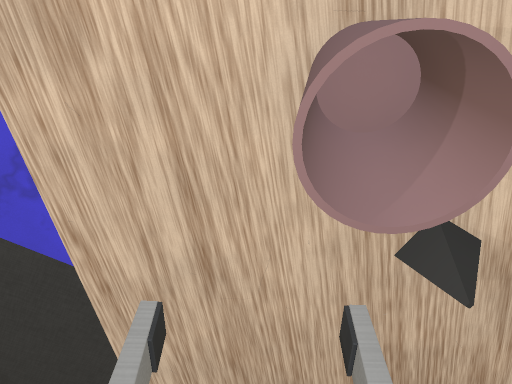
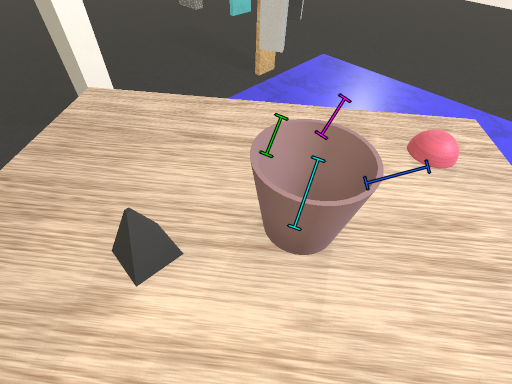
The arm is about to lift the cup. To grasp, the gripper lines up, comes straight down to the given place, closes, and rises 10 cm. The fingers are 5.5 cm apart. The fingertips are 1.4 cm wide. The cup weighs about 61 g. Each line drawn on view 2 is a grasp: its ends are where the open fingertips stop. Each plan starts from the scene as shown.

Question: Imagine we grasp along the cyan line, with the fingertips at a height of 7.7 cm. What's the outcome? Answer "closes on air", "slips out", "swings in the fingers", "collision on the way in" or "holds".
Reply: closes on air

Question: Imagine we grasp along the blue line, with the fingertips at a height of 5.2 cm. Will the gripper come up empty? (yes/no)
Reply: yes
